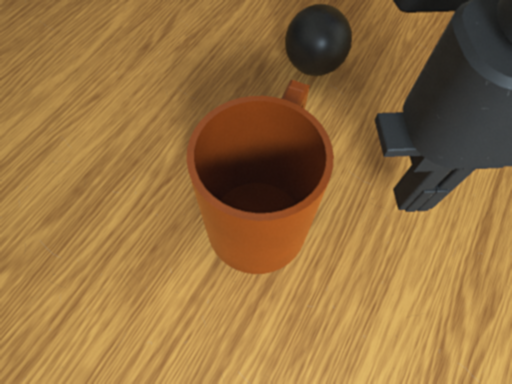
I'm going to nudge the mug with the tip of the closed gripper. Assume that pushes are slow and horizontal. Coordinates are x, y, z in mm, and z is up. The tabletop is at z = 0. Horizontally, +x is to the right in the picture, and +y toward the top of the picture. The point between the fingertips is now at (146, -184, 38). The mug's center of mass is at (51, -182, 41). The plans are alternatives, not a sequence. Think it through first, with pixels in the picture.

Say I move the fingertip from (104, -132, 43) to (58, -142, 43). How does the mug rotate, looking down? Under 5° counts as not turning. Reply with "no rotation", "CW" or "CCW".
Center of mass: (262, 191)
Path: (340, 126) to (271, 137)
Looking along the push, its line passes 37 mm right of the center of mass.
Pushing on the right turns it counterclockwise.
Answer: CCW

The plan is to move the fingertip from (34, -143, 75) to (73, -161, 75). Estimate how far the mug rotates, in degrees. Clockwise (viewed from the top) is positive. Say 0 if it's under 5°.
Center of mass: (262, 191)
Path: (234, 106) to (301, 132)
Looking along the push, its line passes 27 mm left of the center of mass.
Pushing on the left turns it clockwise.
Answer: 36
